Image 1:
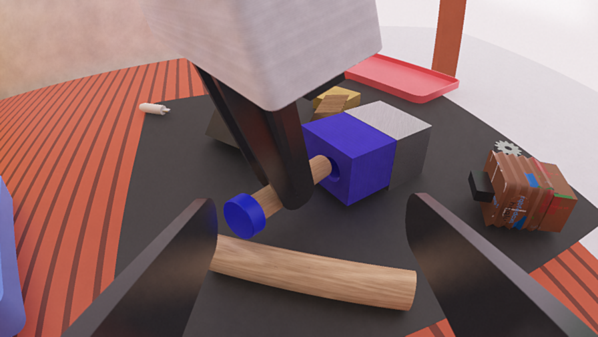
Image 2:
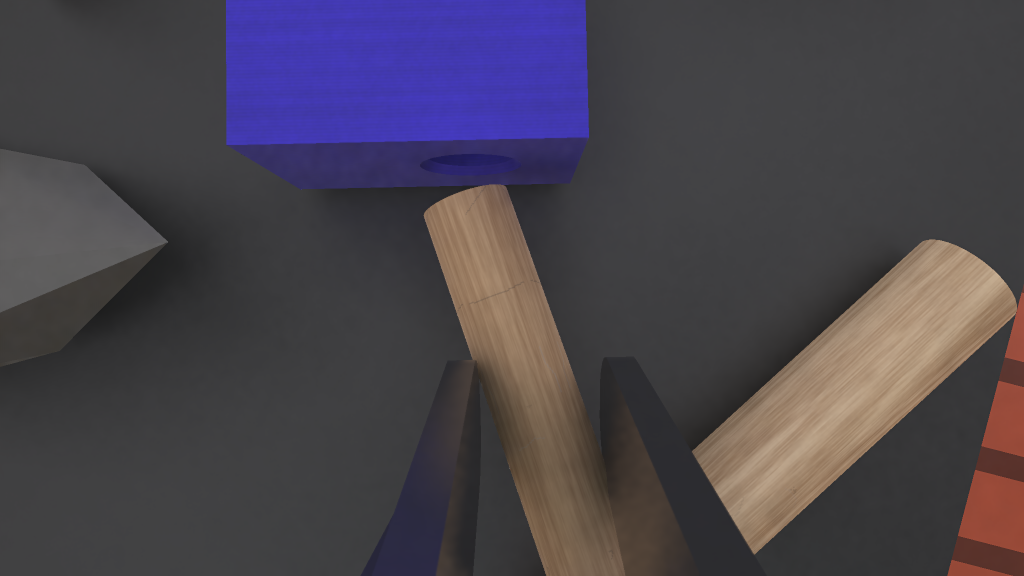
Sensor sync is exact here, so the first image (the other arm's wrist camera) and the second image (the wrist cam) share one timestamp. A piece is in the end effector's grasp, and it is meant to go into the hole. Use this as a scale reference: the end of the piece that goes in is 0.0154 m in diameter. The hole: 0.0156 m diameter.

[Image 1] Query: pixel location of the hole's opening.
[331, 169]
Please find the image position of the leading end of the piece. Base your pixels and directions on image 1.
[322, 165]
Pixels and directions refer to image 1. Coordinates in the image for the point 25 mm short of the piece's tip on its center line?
[300, 180]
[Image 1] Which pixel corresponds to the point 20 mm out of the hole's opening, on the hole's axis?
[308, 178]
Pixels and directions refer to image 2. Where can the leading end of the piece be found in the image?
[465, 202]
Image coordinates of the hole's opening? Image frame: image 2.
[471, 165]
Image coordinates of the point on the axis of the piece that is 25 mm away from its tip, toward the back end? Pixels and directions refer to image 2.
[512, 336]
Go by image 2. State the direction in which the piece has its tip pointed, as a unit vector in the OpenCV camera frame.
[-0.33, -0.94, 0.13]
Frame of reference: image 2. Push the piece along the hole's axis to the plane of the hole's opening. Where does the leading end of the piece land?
[464, 158]
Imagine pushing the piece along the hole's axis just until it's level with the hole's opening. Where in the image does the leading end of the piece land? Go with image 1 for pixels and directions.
[330, 162]
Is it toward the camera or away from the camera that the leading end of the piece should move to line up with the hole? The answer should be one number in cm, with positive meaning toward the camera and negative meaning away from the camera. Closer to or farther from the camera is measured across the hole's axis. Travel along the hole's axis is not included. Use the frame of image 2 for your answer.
-0.55
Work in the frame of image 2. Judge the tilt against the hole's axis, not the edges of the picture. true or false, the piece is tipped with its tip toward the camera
false
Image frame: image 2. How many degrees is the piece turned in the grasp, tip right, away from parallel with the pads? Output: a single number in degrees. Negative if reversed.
-18
